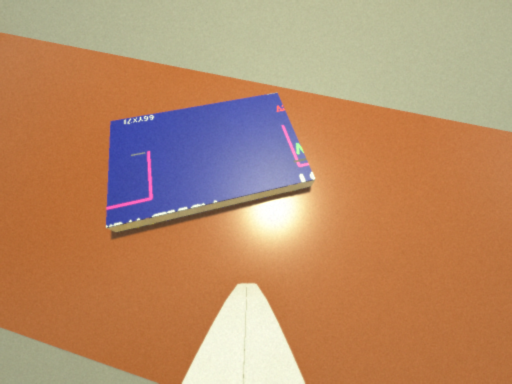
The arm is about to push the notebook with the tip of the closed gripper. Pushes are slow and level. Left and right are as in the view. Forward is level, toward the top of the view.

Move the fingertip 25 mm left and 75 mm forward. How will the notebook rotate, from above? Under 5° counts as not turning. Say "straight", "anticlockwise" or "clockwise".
straight

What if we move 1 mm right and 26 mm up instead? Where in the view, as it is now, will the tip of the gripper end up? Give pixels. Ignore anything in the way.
(248, 286)

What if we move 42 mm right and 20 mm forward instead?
(317, 249)
